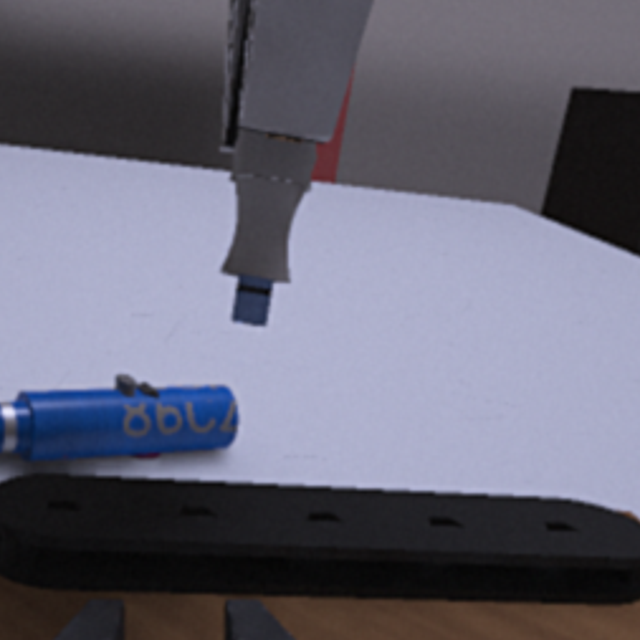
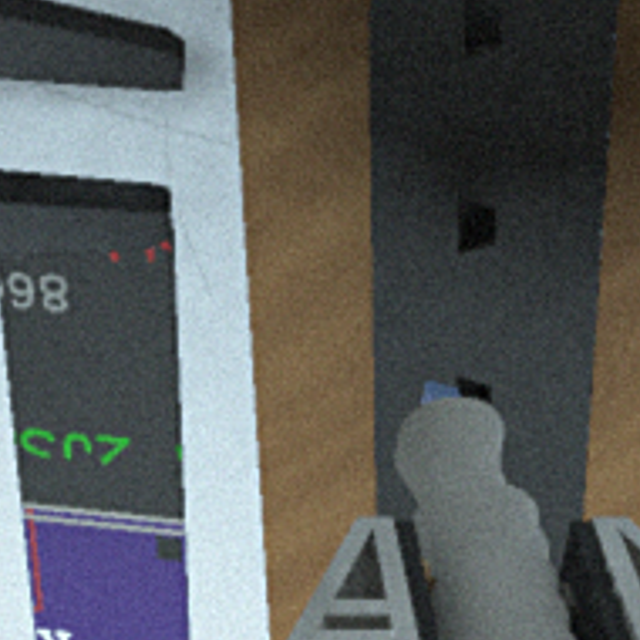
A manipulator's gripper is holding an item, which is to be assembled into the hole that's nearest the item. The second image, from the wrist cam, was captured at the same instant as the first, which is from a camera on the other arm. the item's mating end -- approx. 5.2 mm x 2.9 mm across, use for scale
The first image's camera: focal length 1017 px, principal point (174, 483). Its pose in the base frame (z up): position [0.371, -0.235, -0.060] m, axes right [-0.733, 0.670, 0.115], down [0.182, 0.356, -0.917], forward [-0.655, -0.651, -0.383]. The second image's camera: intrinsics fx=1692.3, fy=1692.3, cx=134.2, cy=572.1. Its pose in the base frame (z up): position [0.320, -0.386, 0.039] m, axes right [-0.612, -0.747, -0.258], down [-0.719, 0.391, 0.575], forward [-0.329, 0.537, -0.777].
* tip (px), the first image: (247, 324)
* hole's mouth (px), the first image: (196, 510)
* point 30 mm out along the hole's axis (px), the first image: (222, 318)
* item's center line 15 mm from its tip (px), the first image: (264, 217)
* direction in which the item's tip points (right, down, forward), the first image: [-0.16, 0.98, 0.13]
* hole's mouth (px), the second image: (477, 226)
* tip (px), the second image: (438, 402)
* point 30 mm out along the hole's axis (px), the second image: (442, 369)
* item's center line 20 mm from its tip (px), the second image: (473, 543)
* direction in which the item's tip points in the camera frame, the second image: [0.00, -0.64, 0.77]
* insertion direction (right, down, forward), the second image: [0.26, -0.57, 0.78]
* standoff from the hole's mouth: 29.5 mm
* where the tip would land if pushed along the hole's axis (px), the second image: (472, 259)
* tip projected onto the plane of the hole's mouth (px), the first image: (219, 512)
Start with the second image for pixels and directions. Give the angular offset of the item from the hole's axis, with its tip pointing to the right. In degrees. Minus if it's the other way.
-15
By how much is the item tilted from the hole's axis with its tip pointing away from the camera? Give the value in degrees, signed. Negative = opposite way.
-2
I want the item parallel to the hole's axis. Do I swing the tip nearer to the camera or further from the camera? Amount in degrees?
2° further
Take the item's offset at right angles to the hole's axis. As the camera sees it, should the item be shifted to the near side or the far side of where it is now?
the near side
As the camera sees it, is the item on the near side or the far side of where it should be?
the far side
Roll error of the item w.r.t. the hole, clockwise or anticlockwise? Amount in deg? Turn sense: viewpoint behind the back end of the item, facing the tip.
6° clockwise
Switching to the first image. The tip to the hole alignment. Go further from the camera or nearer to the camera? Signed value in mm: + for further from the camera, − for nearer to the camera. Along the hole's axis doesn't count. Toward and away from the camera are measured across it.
-0.5
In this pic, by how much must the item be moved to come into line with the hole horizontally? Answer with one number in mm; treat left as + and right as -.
+3.6 mm
